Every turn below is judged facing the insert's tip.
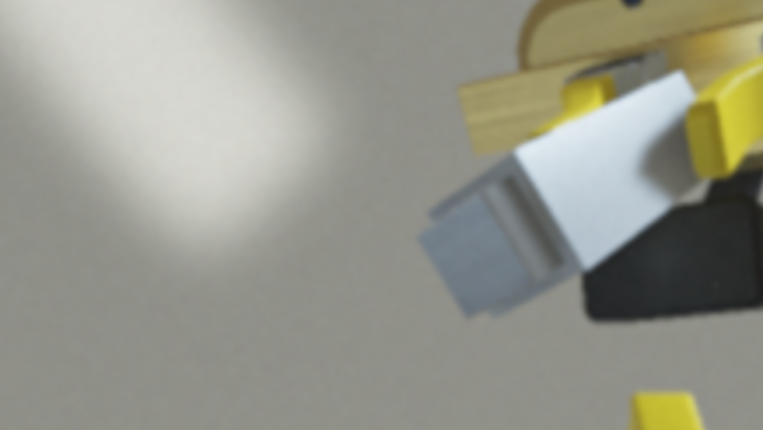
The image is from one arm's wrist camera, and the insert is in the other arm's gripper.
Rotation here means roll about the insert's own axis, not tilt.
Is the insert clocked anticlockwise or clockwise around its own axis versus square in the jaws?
anticlockwise
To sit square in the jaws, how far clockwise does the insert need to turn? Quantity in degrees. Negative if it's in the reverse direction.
+21
